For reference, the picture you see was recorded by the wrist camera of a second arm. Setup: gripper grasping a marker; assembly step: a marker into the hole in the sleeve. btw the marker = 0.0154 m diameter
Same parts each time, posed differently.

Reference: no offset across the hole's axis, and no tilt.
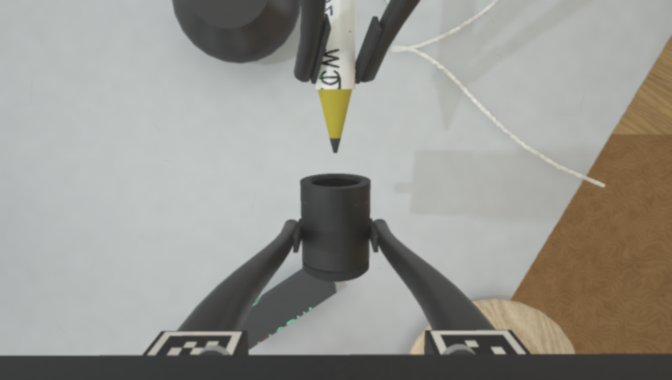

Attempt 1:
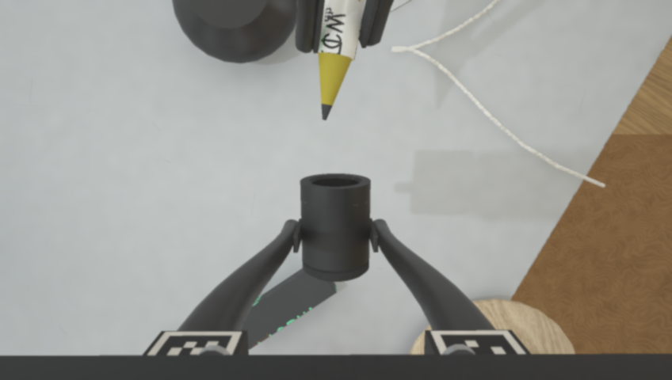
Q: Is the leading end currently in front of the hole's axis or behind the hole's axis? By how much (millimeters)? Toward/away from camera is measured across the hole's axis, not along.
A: 2.8 mm behind
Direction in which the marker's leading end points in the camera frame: [-0.17, 0.97, 0.17]
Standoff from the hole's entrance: 23.8 mm

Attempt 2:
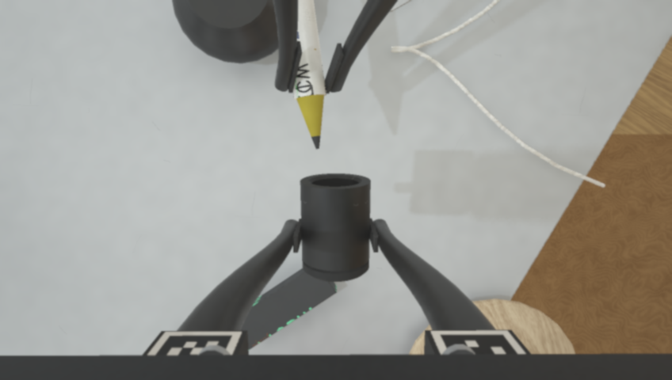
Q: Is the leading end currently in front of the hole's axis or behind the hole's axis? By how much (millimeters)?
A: 31.7 mm behind
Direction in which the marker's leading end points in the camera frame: [0.14, 0.98, 0.11]
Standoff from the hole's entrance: 8.2 mm
